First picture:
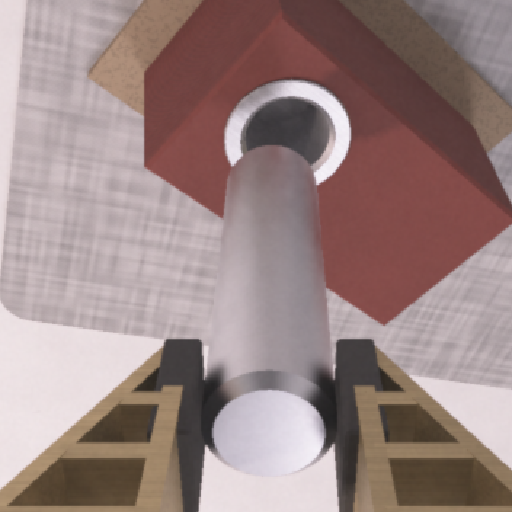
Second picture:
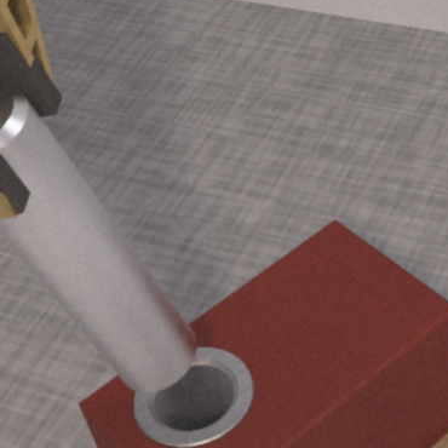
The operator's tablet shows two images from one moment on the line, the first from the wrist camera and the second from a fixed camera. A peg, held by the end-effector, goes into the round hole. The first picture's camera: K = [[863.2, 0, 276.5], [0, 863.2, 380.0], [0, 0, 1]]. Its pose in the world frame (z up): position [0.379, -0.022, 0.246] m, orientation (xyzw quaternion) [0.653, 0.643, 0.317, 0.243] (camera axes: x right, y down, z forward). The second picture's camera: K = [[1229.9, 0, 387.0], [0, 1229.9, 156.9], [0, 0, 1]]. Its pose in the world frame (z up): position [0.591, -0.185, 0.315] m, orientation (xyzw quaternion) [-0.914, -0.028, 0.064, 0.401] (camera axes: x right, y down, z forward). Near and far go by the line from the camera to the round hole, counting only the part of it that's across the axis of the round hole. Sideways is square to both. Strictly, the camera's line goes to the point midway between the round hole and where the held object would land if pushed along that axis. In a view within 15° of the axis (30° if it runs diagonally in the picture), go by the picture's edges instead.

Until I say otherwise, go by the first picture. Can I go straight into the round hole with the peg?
Not yet. Tilt the peg's rear end 4° to the right and 11° further from the camera, pivoting on its tip. Shift the peg 5.8 mm to the right and 3.3 mm further from the camera. Then slide it straight in.
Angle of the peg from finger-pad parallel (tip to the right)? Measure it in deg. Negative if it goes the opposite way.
0
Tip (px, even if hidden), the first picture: (271, 185)
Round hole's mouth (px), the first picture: (288, 140)
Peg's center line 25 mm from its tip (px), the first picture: (271, 234)
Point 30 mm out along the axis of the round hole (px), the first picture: (302, 211)
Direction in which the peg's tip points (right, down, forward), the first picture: [0.00, -0.59, 0.81]
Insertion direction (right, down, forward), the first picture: [-0.10, -0.73, 0.68]
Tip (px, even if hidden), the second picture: (161, 360)
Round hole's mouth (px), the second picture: (193, 394)
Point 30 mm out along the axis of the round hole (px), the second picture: (168, 320)
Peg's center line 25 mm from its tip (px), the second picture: (117, 303)
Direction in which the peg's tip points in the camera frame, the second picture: [0.28, 0.65, 0.71]
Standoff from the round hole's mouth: 22.2 mm
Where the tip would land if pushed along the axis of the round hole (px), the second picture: (180, 413)
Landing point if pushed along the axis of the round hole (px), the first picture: (263, 133)
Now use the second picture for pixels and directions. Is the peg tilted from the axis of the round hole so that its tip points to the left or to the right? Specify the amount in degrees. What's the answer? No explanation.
12° right
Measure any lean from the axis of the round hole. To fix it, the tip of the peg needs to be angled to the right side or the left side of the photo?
It needs to be angled to the left side.
